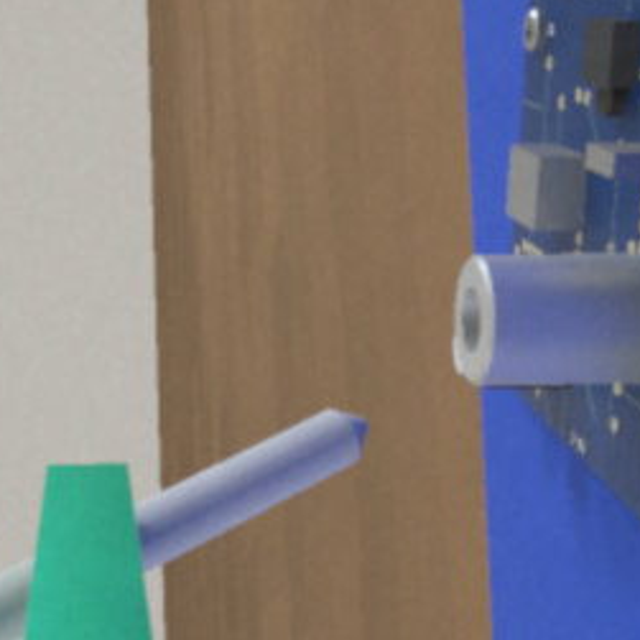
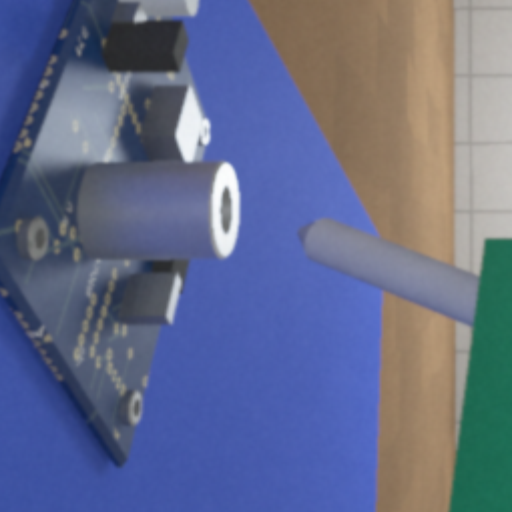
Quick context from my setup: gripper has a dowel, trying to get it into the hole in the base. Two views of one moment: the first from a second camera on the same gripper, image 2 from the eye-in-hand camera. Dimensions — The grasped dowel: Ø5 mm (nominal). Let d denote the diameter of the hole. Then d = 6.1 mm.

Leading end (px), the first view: [364, 423]
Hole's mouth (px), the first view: [471, 320]
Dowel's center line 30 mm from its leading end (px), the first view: [74, 573]
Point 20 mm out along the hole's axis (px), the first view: [249, 322]
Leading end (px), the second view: [300, 231]
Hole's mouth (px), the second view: [226, 209]
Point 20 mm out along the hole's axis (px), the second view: [394, 208]
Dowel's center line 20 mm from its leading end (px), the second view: [445, 289]
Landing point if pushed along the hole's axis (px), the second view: [200, 232]
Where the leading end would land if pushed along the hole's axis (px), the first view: [492, 422]
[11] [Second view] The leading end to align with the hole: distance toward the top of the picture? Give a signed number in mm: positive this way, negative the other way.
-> 3
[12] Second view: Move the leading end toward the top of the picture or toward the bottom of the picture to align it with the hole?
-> Up
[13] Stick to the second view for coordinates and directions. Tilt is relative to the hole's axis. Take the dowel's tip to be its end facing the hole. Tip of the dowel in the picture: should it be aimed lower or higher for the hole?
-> lower
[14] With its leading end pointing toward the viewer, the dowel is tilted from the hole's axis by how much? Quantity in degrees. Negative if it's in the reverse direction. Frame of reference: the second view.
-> -30
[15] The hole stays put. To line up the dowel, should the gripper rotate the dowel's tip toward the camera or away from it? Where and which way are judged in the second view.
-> Rotate the tip 30° toward the camera.
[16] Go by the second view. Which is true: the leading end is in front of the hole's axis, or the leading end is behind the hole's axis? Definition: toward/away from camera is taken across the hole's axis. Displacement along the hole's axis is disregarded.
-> In front
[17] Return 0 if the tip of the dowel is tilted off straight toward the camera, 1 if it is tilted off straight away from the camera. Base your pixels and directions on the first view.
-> 1
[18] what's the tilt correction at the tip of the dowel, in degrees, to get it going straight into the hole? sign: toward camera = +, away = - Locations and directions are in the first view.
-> +28°
